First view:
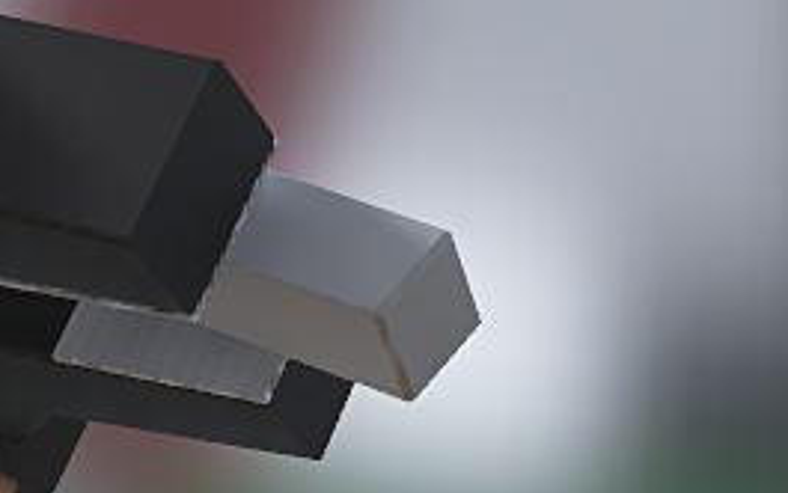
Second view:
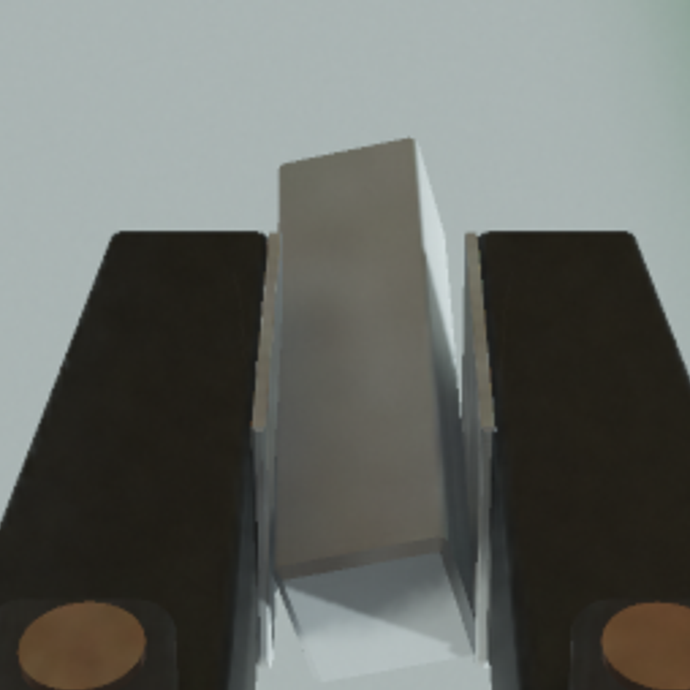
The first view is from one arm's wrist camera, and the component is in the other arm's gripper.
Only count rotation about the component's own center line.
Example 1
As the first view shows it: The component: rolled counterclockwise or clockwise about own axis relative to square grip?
clockwise
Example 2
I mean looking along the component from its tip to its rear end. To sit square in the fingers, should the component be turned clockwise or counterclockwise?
counterclockwise
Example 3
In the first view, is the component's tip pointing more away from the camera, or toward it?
toward
